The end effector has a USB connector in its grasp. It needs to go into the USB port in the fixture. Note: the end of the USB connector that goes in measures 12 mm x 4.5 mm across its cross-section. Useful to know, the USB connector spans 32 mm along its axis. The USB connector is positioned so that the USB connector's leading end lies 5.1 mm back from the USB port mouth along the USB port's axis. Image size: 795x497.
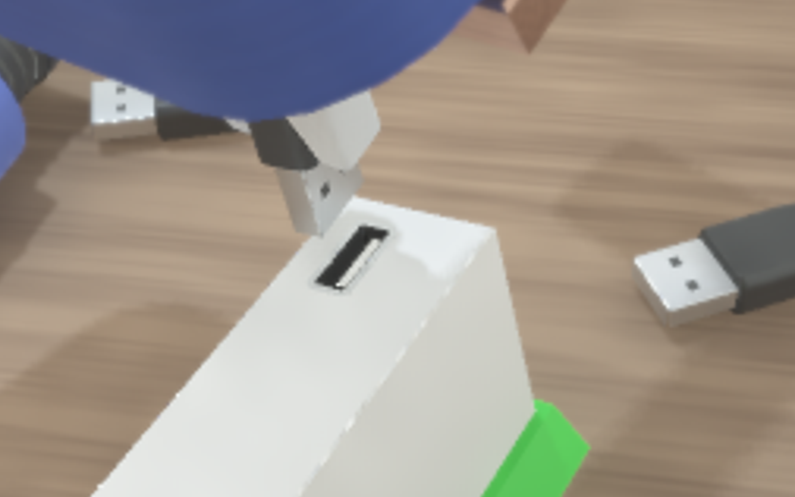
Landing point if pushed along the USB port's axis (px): (338, 235)
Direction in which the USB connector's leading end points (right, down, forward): [0.25, 0.77, 0.58]
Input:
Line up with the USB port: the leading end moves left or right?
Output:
Right
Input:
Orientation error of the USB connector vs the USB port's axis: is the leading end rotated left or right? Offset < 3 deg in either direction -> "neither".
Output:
neither
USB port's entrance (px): (352, 257)
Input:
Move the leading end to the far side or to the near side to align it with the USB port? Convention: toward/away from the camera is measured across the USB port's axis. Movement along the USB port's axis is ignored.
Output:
Near side
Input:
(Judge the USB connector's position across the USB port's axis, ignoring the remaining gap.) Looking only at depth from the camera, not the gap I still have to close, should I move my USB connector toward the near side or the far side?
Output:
Toward the near side.
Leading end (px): (330, 207)
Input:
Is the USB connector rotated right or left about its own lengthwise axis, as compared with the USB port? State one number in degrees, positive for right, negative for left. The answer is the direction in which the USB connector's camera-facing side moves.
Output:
+3.1
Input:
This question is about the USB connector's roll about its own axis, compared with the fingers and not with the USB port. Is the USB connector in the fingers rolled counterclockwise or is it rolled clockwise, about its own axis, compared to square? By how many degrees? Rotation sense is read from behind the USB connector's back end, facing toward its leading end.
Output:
Counterclockwise, 13.1 deg
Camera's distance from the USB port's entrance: 19.4 cm
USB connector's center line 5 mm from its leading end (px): (321, 179)
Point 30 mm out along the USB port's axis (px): (298, 76)
